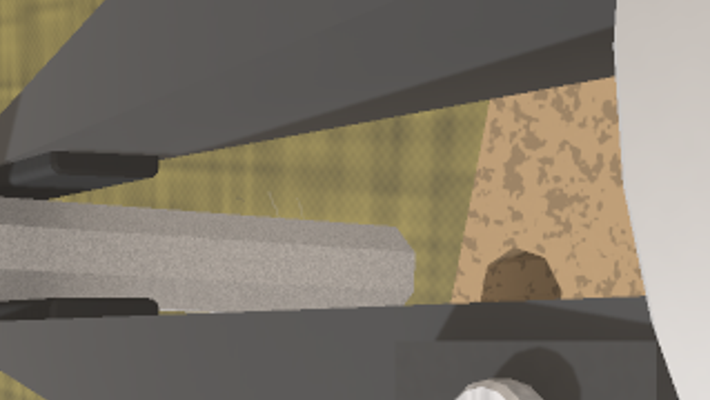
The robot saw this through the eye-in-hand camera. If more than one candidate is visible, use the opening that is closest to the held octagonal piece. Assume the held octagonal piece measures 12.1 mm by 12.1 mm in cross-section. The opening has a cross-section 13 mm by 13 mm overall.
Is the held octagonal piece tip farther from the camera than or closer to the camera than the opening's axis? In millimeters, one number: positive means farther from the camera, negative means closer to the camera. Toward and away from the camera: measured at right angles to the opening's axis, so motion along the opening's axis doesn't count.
-2.5
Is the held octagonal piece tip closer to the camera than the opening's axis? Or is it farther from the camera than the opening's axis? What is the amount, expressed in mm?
closer, 2.5 mm
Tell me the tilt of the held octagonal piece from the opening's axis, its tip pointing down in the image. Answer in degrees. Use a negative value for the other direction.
+8
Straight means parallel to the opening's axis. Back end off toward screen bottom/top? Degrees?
Toward screen top, 8°
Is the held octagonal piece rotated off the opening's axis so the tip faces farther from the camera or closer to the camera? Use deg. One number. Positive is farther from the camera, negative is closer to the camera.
-2
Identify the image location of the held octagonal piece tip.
[380, 273]
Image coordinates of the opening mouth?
[520, 296]
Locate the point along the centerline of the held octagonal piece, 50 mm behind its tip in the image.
[45, 253]
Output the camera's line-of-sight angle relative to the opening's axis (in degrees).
42°
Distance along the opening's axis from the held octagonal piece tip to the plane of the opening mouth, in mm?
27.1 mm
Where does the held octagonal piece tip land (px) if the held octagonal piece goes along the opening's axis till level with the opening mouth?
[529, 257]
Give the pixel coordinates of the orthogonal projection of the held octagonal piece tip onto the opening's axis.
[372, 315]
